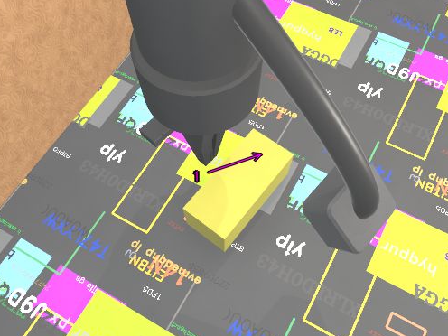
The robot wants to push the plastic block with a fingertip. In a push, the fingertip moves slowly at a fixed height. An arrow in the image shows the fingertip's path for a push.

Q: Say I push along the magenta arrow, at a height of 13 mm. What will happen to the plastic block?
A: It slides, and turns clockwise by about 20° (seen from above).
